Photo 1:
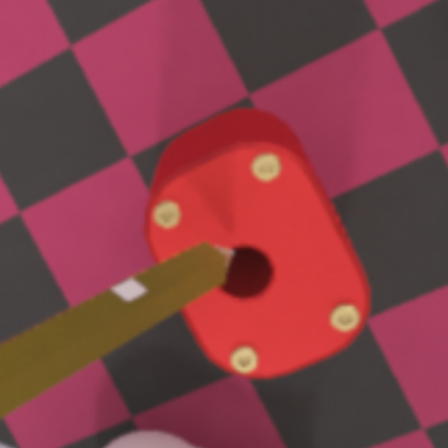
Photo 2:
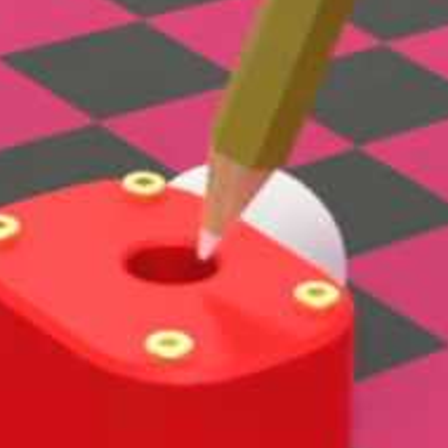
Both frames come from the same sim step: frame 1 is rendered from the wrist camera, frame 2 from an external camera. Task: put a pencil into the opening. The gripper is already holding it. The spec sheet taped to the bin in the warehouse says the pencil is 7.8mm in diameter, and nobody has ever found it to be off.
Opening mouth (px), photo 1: (243, 273)
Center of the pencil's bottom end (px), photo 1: (229, 251)
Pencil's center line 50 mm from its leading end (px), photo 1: (95, 326)
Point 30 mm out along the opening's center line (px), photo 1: (248, 327)
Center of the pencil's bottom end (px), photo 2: (202, 256)
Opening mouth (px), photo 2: (172, 261)
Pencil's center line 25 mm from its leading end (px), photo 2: (297, 25)
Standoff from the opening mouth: 2.7 mm
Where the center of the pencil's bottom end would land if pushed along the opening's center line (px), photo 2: (202, 281)
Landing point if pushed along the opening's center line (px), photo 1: (229, 247)
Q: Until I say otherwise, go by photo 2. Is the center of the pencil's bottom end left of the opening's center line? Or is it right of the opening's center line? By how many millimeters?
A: Right, 2.8 mm
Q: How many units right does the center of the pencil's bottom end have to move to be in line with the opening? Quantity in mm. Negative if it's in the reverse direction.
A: -2.8
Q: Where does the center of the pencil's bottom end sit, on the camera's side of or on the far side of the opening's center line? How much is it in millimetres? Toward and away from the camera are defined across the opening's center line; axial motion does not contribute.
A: Camera's side, 3.9 mm
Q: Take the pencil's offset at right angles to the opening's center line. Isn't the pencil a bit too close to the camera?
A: Yes
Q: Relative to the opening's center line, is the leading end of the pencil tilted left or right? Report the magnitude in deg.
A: Left, 19 degrees
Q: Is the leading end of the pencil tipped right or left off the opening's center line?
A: Left
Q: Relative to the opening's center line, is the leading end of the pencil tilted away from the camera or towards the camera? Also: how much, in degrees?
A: Towards, 1 degree
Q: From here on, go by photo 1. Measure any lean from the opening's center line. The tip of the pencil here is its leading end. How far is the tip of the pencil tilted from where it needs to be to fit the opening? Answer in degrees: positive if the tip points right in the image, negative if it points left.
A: +19°
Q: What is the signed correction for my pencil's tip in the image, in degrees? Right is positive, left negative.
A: -19°
